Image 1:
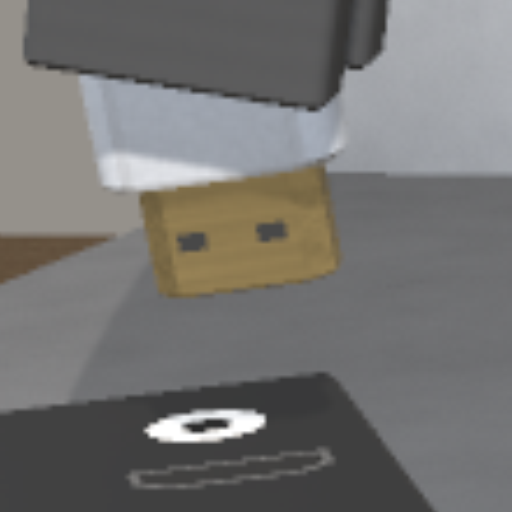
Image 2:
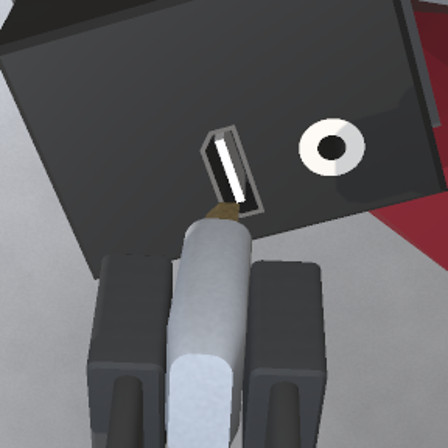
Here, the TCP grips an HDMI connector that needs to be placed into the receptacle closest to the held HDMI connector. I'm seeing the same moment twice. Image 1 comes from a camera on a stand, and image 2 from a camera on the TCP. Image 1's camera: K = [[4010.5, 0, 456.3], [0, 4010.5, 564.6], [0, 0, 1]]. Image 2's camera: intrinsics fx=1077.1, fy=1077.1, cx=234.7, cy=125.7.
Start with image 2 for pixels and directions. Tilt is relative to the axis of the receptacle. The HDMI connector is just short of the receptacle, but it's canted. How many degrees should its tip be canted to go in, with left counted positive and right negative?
+2.7°
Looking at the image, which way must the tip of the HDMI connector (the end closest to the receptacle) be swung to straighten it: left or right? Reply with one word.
left
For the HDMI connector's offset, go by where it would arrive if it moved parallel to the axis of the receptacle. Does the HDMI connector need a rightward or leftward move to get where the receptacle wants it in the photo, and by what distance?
Rightward, 1.1 mm
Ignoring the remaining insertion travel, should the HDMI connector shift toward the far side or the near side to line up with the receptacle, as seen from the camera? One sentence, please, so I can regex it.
It should shift toward the near side.
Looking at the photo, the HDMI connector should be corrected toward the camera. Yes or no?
Yes
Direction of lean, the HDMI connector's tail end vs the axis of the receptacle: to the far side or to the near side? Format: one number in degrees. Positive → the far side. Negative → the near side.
-4.9
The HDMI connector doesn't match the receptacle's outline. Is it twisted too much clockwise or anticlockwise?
clockwise
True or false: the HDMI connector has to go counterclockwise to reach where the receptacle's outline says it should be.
True.
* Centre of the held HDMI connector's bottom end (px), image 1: (248, 283)
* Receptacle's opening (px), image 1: (232, 471)
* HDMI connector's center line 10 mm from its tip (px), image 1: (223, 155)
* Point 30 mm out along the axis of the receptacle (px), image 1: (193, 86)
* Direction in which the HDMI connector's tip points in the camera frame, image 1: [0.17, 0.94, 0.31]
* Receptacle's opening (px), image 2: (230, 174)
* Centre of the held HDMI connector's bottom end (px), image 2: (220, 246)
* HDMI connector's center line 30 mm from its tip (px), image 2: (204, 375)
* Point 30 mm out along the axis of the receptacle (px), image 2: (227, 295)
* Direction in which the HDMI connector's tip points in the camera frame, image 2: [0.05, -0.39, 0.92]
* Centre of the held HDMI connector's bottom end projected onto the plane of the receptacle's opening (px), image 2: (222, 190)
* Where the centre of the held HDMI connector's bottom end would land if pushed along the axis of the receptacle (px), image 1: (267, 473)
